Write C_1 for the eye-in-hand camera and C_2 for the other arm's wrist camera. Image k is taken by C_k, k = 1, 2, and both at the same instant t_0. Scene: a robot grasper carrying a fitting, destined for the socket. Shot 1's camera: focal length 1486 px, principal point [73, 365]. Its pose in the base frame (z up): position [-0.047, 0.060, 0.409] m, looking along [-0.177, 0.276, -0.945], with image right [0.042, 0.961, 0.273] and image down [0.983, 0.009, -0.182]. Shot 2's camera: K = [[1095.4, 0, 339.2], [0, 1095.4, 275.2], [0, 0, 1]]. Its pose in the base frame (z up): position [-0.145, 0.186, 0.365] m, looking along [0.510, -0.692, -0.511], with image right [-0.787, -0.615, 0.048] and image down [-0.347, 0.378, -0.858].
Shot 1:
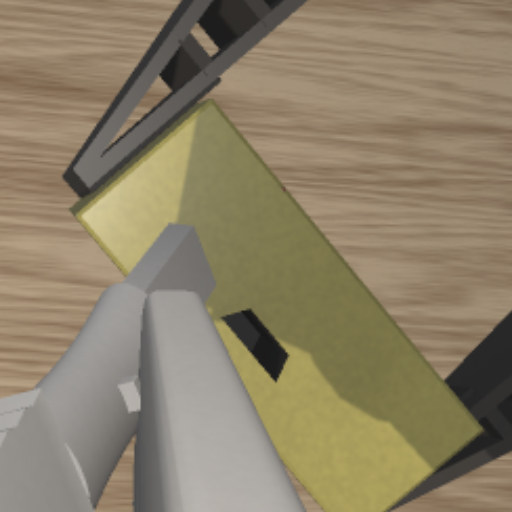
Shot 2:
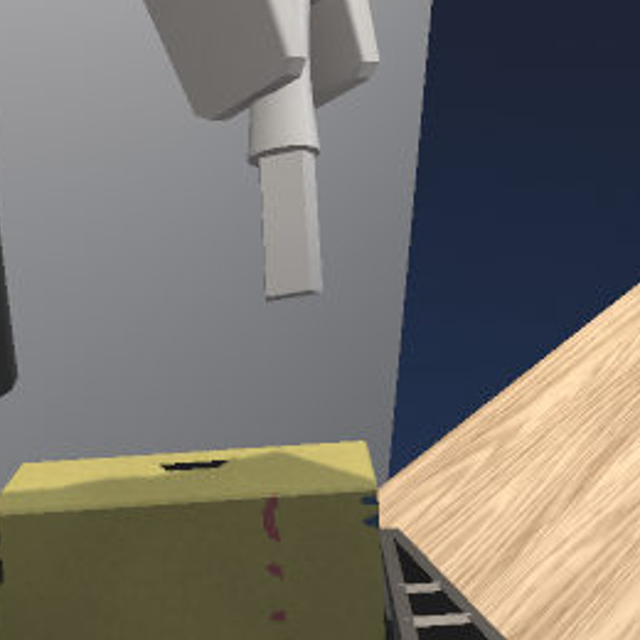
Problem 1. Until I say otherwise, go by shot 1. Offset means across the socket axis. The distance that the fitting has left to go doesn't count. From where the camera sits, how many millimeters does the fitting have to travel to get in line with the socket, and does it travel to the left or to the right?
9 mm, to the right
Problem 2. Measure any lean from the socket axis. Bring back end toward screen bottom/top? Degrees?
Toward screen top, 17°
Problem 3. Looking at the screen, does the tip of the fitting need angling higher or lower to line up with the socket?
Lower
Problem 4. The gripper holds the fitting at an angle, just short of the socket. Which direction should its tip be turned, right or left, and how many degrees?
Left, 20 degrees
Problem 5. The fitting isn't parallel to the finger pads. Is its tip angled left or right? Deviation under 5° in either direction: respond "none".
Right
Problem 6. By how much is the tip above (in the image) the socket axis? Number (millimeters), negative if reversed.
+9
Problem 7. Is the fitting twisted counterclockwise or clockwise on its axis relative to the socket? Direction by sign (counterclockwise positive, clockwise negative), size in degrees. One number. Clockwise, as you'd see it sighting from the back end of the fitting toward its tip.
-20
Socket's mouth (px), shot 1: [259, 341]
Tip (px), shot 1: [195, 257]
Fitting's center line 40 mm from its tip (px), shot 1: [32, 490]
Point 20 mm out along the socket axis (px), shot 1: [297, 369]
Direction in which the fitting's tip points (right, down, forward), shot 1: [0.31, -0.41, 0.86]
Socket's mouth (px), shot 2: [193, 465]
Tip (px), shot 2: [291, 295]
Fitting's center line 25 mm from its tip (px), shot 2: [280, 99]
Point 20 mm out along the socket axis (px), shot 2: [180, 296]
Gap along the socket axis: 19 mm
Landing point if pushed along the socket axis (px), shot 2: [301, 457]
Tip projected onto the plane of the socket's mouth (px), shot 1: [171, 244]
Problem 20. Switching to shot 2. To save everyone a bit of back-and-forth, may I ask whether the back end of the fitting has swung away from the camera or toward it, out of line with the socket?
Away
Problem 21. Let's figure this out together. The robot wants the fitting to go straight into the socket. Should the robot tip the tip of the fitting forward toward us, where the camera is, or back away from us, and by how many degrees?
Back away from us, 27 degrees.
